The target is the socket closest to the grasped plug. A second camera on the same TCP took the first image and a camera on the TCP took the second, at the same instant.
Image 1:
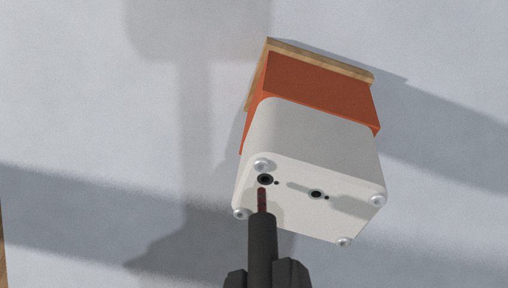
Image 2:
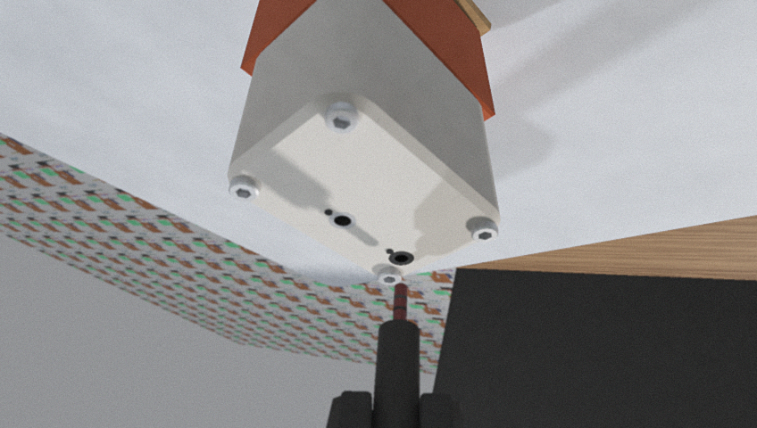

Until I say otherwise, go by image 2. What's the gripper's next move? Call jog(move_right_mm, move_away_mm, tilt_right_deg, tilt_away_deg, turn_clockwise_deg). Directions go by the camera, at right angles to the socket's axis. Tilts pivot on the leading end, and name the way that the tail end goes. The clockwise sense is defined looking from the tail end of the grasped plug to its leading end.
jog(0.2, -2.0, 3, 8, 0)
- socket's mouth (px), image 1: [265, 179]
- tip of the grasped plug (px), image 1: [261, 188]
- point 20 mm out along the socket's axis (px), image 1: [260, 218]
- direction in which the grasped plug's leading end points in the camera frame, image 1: [0.00, -0.70, 0.72]
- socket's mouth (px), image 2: [401, 258]
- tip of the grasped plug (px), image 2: [400, 285]
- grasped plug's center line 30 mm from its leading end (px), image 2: [396, 393]
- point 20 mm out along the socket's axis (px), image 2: [402, 327]
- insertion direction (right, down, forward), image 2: [0.01, -0.78, 0.62]
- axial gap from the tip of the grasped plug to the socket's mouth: 7.2 mm
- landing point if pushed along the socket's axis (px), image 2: [400, 262]
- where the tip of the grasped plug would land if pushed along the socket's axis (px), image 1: [263, 175]
